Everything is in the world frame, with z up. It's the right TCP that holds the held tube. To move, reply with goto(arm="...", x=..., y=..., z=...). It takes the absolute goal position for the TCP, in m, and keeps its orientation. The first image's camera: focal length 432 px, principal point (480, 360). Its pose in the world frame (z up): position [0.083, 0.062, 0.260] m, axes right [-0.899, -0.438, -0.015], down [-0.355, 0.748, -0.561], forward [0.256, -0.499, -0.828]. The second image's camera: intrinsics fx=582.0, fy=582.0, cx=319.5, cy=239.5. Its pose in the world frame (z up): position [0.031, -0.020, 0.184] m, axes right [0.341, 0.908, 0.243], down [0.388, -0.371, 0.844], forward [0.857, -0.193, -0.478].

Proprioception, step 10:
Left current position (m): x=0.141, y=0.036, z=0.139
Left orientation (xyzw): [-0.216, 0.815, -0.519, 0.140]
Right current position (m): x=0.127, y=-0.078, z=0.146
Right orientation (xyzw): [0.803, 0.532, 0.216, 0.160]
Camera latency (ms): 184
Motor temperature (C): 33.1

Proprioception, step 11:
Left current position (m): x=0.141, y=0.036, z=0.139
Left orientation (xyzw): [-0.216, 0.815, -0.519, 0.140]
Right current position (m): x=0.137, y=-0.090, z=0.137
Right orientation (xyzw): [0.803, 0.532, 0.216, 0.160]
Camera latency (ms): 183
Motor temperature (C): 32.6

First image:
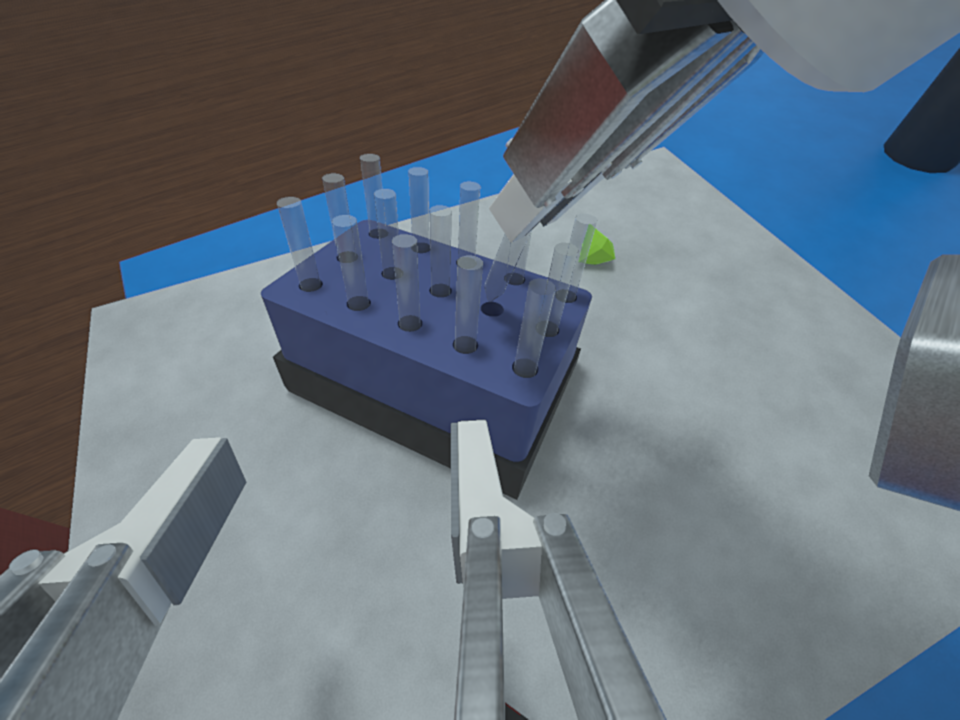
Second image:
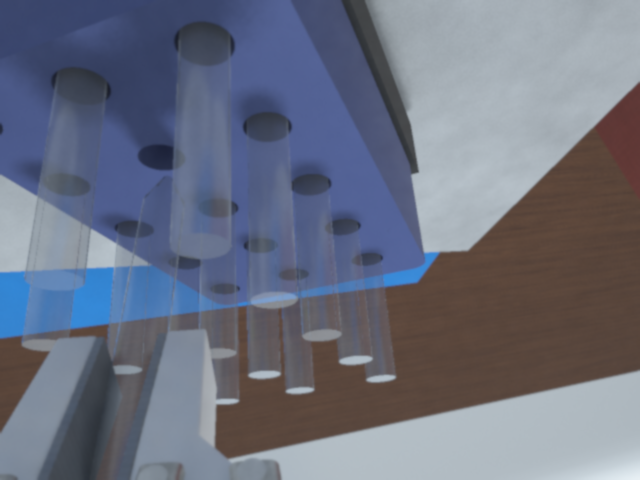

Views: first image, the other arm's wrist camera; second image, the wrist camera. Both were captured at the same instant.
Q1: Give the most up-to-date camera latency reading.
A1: 183 ms
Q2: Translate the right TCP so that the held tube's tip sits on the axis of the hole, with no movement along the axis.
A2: goto(arm="right", x=0.135, y=-0.091, z=0.137)
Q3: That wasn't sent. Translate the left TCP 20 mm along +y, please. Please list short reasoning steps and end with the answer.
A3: Now at x=0.141, y=0.036, z=0.139
Move by x=0.000, y=0.020, z=0.000
x: 0.141 + 0.000 = 0.141
y: 0.036 + 0.020 = 0.056
z: 0.139 + 0.000 = 0.139
So: goto(arm="left", x=0.141, y=0.056, z=0.139)
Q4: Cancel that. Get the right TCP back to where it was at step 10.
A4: goto(arm="right", x=0.127, y=-0.078, z=0.146)
